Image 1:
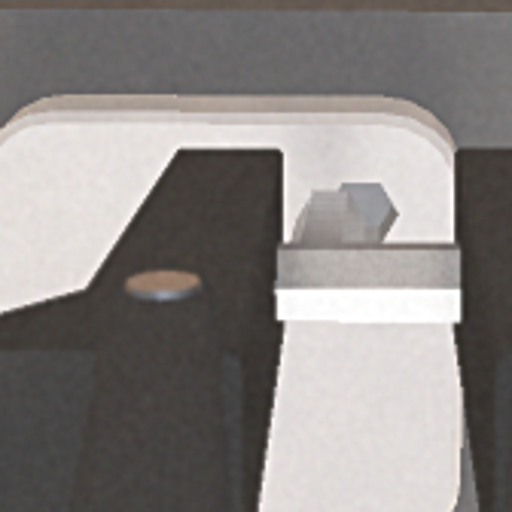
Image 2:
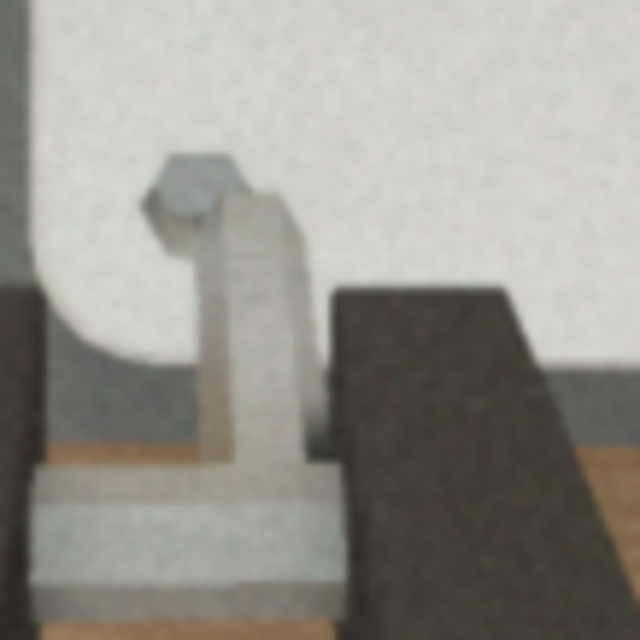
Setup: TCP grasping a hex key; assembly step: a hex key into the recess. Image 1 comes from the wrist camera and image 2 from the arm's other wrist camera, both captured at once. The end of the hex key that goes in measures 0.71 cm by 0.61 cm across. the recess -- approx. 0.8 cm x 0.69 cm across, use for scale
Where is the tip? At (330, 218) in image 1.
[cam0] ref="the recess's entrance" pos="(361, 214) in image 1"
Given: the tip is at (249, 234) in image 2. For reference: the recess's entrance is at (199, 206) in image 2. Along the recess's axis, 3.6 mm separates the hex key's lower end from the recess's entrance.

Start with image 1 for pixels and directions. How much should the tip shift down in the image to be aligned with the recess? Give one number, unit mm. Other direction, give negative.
+0.5
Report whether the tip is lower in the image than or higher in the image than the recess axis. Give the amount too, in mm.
Higher, 0.5 mm
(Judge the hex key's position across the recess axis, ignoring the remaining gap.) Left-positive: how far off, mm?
3.1 mm
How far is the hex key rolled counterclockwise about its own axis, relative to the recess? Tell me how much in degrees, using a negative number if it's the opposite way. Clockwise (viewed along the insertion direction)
+0.4
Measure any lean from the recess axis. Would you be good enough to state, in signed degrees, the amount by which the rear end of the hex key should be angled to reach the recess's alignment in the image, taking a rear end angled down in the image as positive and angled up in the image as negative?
+5.1°
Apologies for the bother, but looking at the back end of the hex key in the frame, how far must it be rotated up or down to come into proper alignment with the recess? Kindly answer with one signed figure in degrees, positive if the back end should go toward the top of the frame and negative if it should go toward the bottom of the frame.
-5.1°
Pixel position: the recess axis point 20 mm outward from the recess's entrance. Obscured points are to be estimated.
(360, 265)
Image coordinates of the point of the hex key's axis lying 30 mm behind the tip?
(321, 272)
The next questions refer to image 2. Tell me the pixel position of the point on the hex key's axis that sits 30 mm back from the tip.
(268, 495)
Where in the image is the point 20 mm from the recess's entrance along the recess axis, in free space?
(201, 331)
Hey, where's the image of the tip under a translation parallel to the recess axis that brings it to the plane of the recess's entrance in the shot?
(248, 213)
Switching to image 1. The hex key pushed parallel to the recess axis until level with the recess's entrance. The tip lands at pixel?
(331, 210)
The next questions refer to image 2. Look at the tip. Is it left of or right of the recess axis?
Right
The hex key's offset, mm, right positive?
3.1 mm
